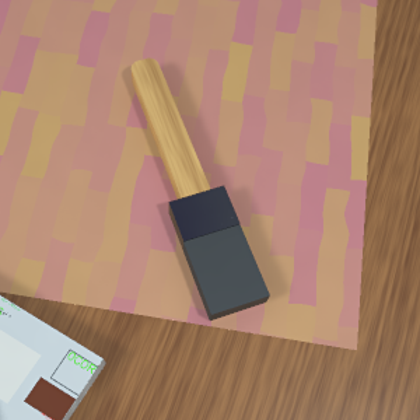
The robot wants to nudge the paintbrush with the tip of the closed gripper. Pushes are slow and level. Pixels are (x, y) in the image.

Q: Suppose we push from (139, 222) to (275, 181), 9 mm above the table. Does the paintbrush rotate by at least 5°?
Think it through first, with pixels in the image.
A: In the image, it goes mostly right.
The center of mass is at (193, 194).
The push's line passes below the center of mass.
Pushing right, below the center of mass, turns it counterclockwise.
Answer: Yes.
